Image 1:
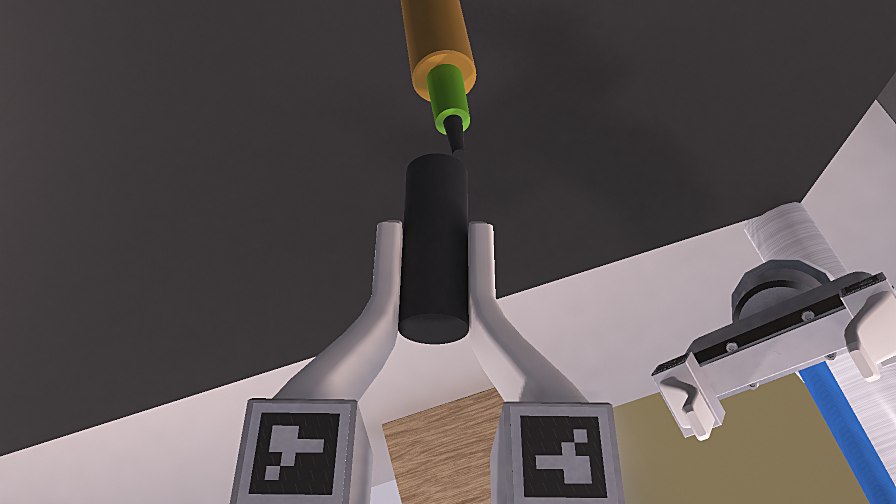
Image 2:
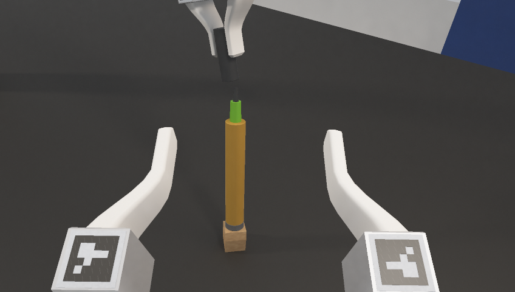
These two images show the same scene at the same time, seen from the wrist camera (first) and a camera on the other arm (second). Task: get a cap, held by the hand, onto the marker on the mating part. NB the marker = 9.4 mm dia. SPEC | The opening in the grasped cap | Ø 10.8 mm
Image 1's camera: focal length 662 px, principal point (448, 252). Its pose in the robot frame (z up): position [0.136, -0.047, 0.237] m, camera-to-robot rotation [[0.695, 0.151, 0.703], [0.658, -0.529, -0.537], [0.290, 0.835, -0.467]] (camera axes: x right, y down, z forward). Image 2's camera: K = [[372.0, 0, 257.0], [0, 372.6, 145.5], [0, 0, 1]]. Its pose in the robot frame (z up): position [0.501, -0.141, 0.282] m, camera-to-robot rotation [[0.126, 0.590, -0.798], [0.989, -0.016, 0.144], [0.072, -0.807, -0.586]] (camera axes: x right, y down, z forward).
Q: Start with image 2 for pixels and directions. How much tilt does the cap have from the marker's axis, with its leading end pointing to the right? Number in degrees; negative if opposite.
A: 9.2
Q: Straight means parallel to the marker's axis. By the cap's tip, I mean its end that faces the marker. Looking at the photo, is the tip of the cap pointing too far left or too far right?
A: It's pointing too far right.
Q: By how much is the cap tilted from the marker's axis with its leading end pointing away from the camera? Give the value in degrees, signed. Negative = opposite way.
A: -1.3
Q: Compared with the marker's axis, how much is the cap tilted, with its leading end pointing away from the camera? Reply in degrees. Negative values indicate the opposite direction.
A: -1.3
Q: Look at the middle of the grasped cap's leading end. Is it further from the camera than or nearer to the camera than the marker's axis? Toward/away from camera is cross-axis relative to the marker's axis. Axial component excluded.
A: Further
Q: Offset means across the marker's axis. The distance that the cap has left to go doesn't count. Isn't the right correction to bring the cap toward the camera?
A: Yes
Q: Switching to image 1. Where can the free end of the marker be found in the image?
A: (458, 153)
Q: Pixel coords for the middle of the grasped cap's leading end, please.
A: (436, 172)
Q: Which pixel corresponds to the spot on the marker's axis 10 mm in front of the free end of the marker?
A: (464, 185)
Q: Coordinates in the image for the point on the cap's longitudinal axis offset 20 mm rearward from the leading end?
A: (435, 247)
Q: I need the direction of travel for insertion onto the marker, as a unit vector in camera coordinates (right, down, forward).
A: [-0.12, -0.79, 0.60]
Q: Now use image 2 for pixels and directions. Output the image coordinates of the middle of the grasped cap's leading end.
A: (230, 79)
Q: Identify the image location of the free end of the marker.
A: (235, 87)
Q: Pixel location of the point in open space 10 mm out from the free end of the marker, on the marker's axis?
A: (235, 74)
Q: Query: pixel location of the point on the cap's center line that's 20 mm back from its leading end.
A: (226, 53)
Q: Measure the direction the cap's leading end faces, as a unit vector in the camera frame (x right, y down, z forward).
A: [0.13, 0.92, 0.38]
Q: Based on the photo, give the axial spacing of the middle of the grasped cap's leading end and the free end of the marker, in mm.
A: 5.3
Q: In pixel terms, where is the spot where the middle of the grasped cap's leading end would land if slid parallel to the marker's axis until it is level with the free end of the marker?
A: (230, 86)
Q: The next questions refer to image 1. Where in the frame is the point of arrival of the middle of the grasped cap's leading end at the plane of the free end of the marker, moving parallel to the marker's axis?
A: (434, 156)
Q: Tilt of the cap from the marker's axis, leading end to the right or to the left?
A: Right
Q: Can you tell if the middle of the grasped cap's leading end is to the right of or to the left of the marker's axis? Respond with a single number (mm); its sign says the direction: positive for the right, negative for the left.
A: -5.7
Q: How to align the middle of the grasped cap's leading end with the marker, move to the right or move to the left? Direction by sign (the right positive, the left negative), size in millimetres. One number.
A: 5.7
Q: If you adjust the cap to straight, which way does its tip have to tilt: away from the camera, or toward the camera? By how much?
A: Away from the camera, 4.5 degrees
